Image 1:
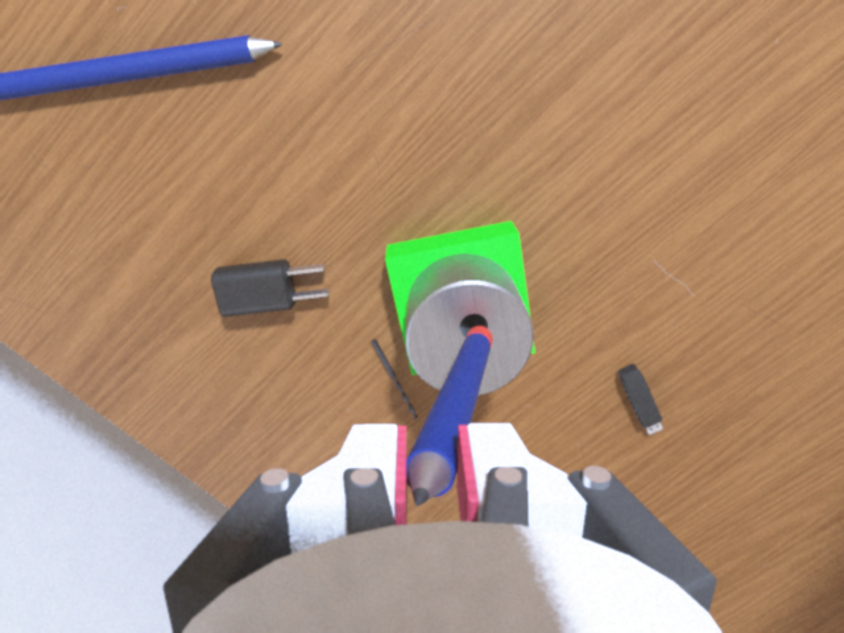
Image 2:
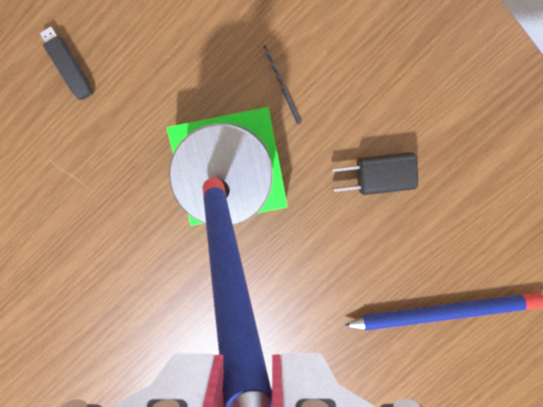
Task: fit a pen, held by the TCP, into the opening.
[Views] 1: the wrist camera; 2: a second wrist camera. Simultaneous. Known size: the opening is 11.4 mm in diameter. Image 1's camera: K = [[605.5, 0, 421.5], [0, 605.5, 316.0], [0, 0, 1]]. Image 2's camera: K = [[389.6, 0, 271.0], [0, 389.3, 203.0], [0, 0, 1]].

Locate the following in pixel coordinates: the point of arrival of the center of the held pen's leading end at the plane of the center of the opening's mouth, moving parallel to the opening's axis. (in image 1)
(478, 332)
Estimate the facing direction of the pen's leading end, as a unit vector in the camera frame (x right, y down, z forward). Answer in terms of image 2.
[-0.20, -0.40, 0.89]
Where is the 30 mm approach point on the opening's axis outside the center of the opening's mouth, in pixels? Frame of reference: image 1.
(481, 360)
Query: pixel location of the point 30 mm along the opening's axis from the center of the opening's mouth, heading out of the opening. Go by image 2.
(209, 202)
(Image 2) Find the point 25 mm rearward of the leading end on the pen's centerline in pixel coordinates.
(216, 208)
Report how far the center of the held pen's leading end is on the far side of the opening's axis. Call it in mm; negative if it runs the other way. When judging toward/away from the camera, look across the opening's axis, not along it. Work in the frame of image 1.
3.1
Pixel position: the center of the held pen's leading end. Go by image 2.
(213, 186)
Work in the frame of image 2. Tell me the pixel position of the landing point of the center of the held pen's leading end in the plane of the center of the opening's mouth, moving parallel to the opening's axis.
(214, 185)
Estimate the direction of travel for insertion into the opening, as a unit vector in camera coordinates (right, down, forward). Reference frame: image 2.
[-0.01, -0.20, 0.98]
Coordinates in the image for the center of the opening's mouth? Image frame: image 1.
(473, 326)
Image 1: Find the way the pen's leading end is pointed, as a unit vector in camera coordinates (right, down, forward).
[0.17, -0.18, 0.97]
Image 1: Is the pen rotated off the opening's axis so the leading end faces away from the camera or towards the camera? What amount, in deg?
15° away
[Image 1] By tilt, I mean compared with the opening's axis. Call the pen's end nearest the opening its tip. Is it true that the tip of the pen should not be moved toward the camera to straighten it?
No
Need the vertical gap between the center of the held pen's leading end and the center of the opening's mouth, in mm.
5.6
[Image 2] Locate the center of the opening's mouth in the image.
(218, 190)
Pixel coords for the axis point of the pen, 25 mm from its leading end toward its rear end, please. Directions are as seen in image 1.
(474, 353)
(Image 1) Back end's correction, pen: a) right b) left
a
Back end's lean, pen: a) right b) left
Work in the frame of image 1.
b
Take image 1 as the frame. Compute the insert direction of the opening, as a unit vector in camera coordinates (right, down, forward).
[-0.02, -0.39, 0.92]
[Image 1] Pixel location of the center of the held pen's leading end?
(479, 338)
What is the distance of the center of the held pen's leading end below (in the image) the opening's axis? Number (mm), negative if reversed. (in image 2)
-2.7
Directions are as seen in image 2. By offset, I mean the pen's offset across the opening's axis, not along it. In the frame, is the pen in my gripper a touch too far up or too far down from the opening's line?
up
